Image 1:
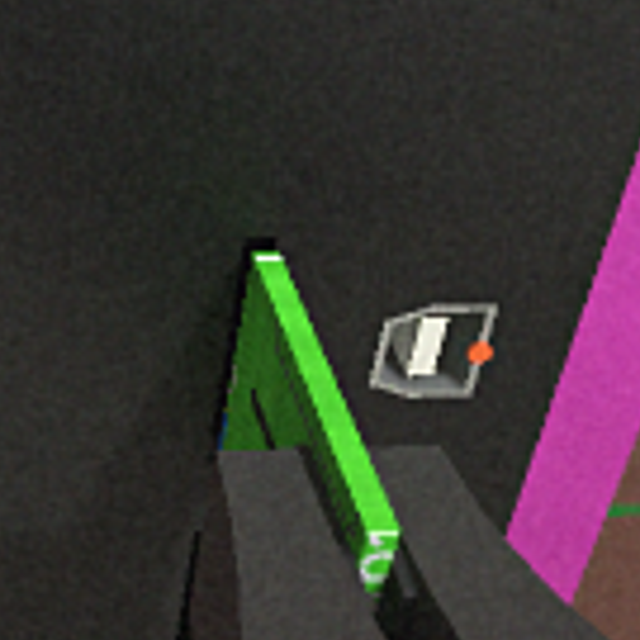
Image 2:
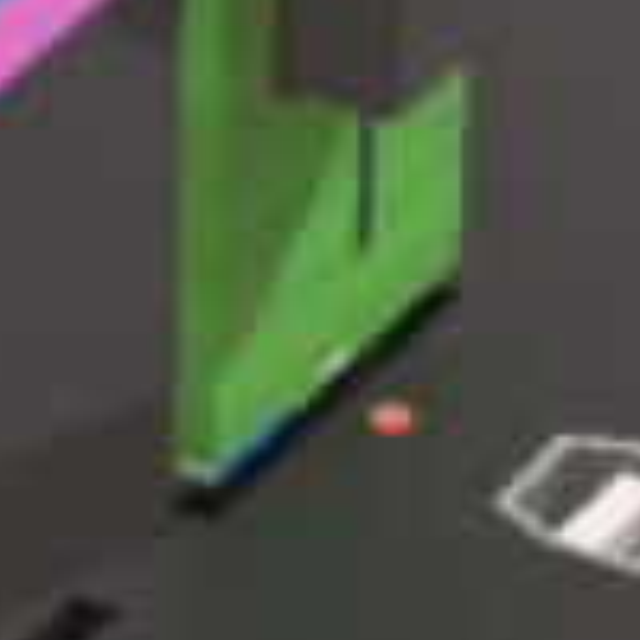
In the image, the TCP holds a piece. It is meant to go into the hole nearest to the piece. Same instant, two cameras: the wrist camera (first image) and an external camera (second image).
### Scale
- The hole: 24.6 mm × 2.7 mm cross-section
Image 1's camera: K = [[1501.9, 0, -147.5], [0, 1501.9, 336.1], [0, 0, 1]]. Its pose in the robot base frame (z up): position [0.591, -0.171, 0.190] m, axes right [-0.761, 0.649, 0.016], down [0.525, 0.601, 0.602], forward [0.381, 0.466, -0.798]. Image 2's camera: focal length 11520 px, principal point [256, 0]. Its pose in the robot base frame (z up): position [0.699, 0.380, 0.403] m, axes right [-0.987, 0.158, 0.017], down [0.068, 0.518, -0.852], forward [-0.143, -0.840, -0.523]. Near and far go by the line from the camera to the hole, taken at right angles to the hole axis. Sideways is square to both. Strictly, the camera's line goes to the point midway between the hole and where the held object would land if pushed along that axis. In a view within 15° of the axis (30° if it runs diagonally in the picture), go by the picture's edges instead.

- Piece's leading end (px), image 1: [244, 369]
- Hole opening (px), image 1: [239, 356]
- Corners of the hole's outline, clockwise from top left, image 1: [244, 237], [277, 236], [235, 462], [205, 463]
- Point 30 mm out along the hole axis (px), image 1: [333, 617]
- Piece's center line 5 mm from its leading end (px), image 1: [258, 407]
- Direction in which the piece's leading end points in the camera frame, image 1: [-0.02, -0.60, 0.80]
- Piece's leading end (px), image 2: [319, 366]
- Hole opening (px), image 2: [318, 398]
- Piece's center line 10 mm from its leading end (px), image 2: [323, 195]
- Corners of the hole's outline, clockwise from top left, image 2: [167, 508], [418, 276], [464, 291], [214, 525]
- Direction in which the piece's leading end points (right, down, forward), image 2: [-0.02, 0.85, 0.52]
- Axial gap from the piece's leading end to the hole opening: 1.9 mm
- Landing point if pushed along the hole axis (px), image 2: [318, 398]
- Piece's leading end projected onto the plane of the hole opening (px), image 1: [239, 356]
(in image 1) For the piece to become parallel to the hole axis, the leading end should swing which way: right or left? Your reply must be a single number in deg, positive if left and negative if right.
0.0
